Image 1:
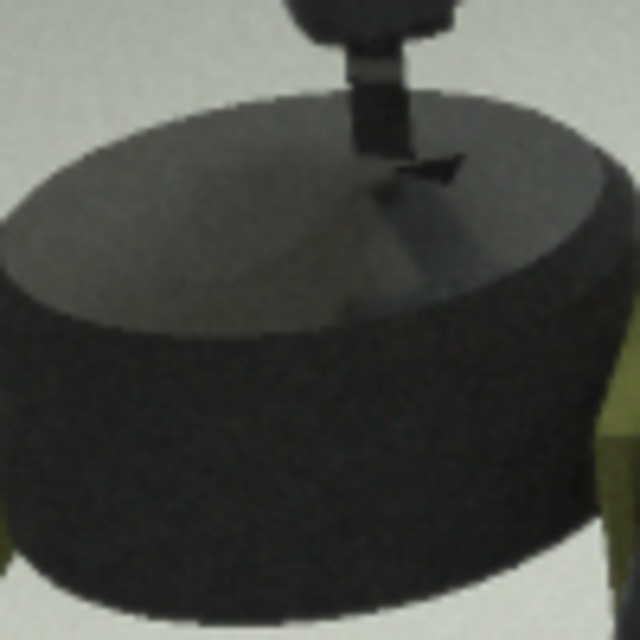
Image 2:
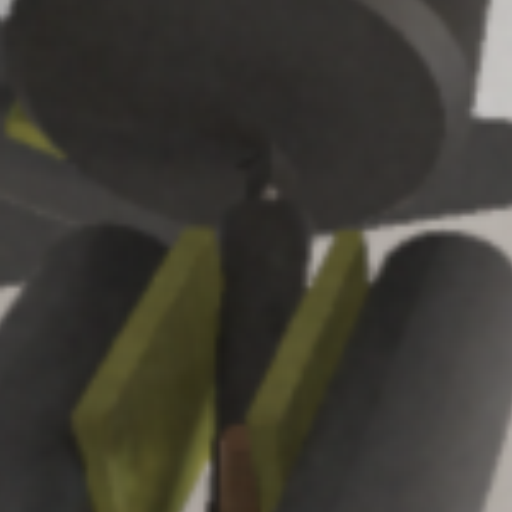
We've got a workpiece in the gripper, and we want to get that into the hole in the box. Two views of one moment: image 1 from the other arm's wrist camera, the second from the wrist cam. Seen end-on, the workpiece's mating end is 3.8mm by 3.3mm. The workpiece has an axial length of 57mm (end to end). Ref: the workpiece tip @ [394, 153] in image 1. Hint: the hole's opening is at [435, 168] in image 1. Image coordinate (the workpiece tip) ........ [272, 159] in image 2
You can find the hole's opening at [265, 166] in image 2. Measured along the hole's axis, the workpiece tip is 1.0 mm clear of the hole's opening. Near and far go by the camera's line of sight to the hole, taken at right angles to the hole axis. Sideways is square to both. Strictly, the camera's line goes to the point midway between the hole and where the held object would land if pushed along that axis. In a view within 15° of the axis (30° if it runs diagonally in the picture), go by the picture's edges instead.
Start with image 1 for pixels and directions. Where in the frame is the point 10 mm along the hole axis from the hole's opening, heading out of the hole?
[418, 7]
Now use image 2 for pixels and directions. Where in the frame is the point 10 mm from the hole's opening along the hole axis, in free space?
[242, 260]
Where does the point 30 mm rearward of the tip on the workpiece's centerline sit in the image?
[248, 474]
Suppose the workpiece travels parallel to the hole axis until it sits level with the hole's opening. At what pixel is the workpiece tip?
[274, 150]
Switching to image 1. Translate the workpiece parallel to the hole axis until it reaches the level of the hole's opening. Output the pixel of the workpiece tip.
[396, 168]
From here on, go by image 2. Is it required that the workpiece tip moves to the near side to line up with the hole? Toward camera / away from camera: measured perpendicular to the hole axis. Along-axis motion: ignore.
No
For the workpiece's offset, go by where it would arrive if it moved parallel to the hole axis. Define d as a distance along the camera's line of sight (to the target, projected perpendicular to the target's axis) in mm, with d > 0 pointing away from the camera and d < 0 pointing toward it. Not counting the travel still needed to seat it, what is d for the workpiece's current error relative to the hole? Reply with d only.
-2.2
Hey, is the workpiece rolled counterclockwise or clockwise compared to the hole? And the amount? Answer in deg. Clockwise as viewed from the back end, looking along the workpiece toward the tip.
Counterclockwise, 17°
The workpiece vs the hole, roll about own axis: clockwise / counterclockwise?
Counterclockwise
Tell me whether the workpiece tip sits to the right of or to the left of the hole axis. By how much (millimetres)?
Right, 0.4 mm
